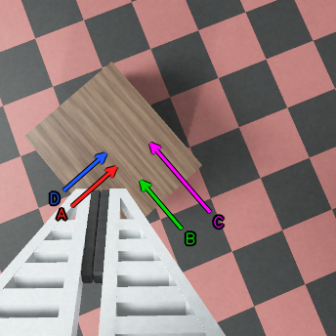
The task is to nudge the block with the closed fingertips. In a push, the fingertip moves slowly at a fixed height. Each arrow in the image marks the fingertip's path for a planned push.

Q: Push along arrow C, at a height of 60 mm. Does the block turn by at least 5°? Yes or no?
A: Yes
